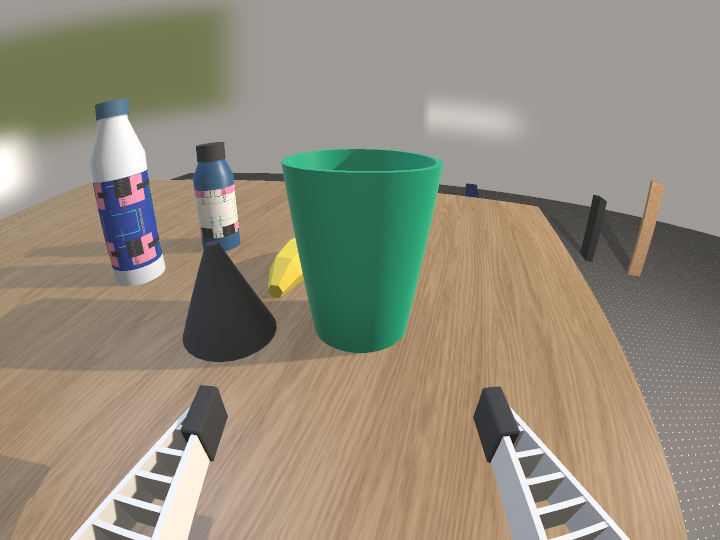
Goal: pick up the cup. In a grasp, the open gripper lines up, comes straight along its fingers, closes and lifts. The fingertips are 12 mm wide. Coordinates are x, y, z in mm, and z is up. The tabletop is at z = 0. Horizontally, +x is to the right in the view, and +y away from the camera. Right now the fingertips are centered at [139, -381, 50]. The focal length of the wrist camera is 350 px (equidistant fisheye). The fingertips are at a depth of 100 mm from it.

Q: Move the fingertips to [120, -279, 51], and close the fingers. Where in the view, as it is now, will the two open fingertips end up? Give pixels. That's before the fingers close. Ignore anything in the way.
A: [248, 259] and [391, 260]

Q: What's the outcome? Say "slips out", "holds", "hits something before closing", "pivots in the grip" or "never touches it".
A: hits something before closing

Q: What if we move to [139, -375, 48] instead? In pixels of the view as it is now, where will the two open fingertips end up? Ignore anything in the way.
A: [229, 391] and [471, 392]

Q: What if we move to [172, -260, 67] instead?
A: [342, 222] and [476, 224]

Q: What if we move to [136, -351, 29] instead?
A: [247, 381] and [440, 382]

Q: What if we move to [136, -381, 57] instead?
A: [208, 385] and [472, 387]
